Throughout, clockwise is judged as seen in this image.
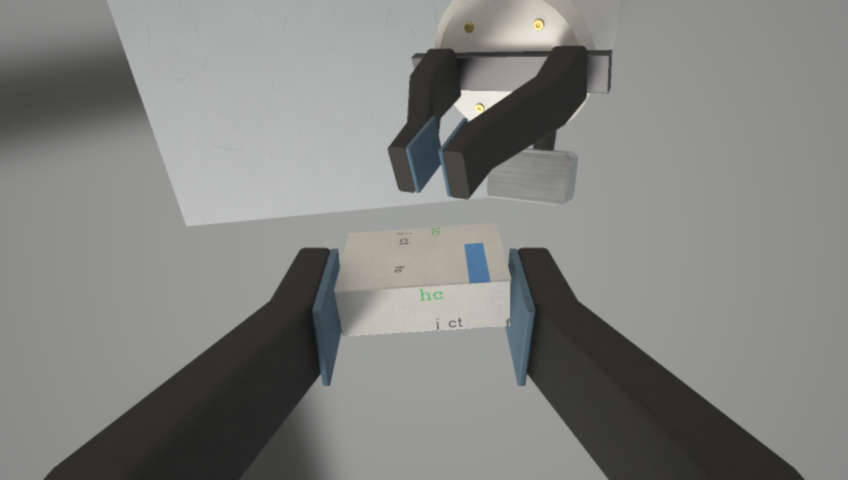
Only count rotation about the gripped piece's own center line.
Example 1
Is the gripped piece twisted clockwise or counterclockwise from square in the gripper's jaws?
counterclockwise

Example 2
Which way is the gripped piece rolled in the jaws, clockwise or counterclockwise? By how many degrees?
4.6 degrees counterclockwise
